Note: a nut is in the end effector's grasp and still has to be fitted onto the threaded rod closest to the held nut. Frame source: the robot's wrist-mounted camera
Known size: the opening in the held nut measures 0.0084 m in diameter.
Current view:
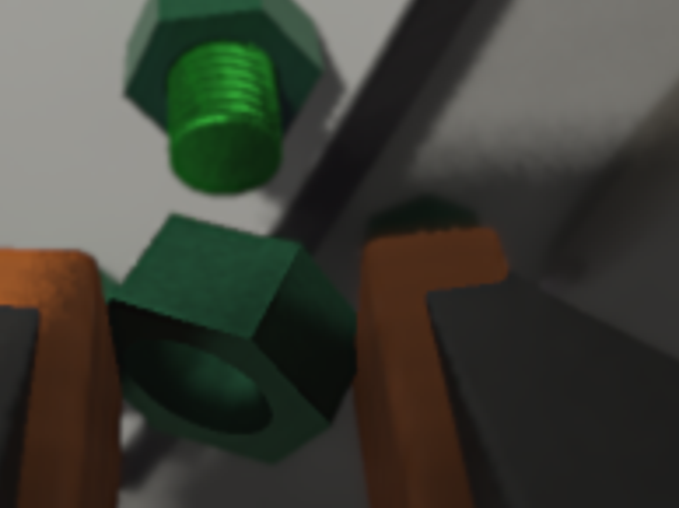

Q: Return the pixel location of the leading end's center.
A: (248, 298)

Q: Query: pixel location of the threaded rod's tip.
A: (225, 160)

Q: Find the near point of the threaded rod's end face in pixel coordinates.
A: (223, 117)

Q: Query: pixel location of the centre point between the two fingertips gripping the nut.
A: (234, 332)

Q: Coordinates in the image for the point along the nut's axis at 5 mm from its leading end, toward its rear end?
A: (211, 364)

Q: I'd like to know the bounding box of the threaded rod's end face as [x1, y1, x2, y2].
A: [167, 117, 283, 200]

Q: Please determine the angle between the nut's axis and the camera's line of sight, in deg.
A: 57°

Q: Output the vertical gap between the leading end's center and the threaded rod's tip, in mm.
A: 13 mm

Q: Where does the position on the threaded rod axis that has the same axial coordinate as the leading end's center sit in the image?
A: (232, 311)

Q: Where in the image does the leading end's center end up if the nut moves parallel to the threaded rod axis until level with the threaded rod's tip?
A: (239, 147)

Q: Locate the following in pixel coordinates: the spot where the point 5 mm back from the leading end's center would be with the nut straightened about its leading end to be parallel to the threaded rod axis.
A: (253, 367)

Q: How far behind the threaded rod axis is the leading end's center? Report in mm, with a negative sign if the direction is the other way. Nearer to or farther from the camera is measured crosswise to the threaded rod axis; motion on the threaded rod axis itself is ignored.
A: -1

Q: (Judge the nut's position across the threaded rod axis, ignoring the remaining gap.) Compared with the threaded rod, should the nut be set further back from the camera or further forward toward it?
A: Further back

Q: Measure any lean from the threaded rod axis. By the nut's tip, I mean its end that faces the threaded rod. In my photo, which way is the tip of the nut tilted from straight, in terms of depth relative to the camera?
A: Toward the camera

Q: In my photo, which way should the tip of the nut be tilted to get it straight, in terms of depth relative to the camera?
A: Away from the camera

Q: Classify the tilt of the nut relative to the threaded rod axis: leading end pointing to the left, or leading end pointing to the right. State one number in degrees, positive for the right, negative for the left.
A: 26

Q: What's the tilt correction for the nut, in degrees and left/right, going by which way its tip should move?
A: 26° left
